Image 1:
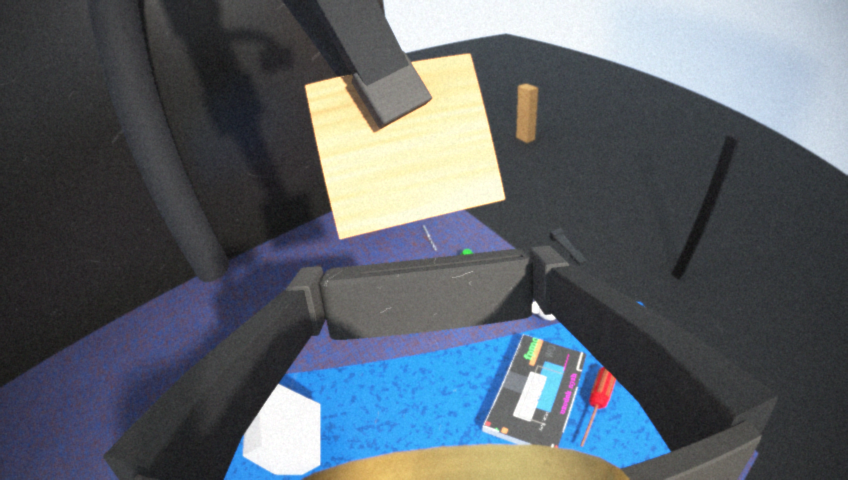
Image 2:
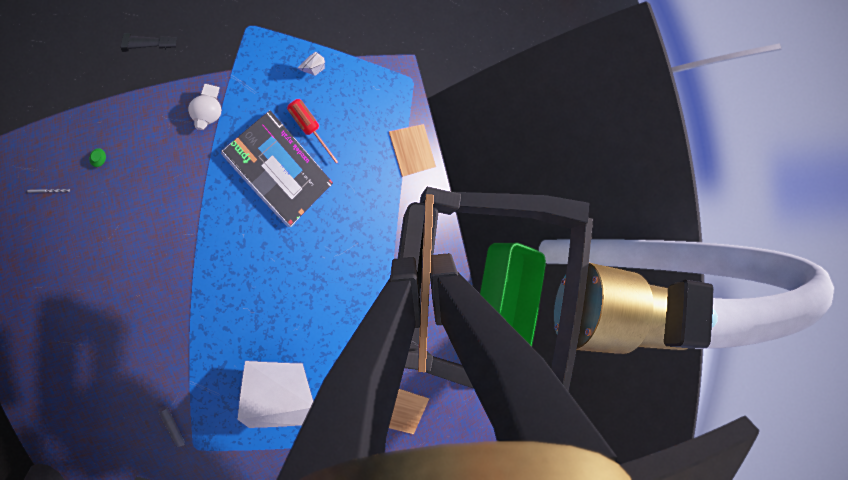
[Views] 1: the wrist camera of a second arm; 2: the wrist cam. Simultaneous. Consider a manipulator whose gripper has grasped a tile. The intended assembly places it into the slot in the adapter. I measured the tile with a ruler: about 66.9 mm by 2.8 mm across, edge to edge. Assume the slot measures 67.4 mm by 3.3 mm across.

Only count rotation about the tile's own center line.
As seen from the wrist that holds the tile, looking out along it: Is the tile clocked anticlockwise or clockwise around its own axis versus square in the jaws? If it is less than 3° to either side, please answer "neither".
clockwise
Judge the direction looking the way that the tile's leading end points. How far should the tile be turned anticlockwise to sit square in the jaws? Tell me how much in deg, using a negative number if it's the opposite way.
+8
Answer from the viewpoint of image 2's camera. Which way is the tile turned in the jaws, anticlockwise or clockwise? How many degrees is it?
clockwise, 8°
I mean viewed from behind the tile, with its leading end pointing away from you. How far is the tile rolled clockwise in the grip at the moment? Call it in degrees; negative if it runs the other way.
+8
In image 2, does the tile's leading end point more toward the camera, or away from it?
away
